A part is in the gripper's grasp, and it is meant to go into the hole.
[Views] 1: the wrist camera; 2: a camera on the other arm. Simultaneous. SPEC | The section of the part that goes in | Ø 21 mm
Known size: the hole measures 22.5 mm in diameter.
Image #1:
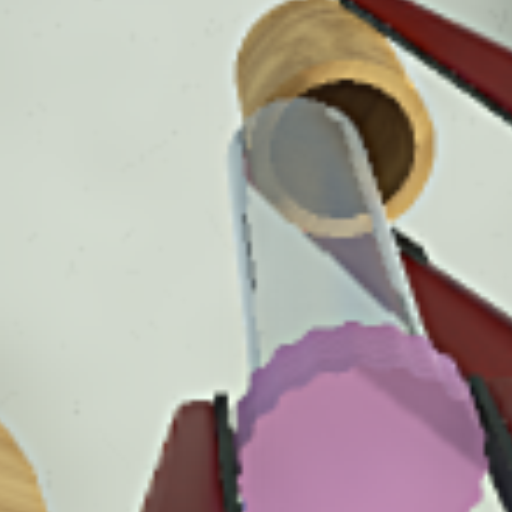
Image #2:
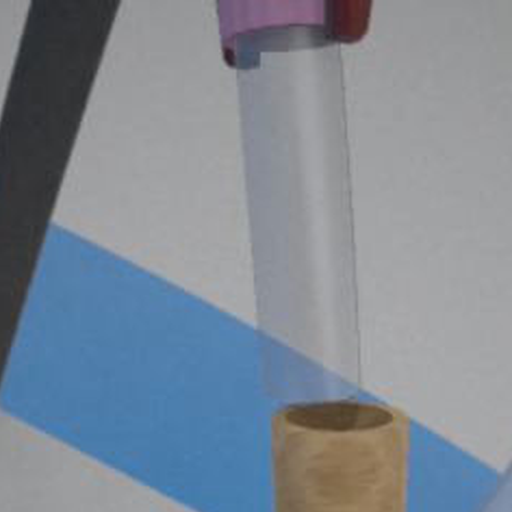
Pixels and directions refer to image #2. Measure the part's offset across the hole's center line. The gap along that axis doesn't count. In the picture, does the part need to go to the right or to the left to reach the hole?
It needs to go to the right.
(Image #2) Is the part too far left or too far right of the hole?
left
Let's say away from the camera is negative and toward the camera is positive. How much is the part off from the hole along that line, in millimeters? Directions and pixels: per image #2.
-5 mm
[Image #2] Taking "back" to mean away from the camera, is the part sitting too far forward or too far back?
too far back
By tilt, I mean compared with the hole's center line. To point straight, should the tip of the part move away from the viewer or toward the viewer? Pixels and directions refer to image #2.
toward
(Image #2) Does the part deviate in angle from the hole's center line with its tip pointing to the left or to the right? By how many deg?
3 degrees right
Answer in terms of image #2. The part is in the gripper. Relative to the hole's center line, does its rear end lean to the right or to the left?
Left
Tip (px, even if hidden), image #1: [294, 161]
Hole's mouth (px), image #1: [343, 150]
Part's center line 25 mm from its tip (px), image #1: [310, 231]
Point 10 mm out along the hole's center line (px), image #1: [351, 171]
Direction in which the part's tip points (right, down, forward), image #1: [-0.07, -0.49, 0.87]
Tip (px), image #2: [313, 394]
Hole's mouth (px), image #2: [339, 415]
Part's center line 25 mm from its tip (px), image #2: [305, 278]
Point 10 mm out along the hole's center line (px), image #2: [339, 368]
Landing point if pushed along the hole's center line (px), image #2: [313, 409]
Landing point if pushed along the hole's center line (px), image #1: [293, 154]
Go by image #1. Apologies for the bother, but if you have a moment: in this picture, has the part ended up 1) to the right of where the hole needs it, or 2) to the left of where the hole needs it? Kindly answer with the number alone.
2
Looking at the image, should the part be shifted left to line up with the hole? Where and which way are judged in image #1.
No
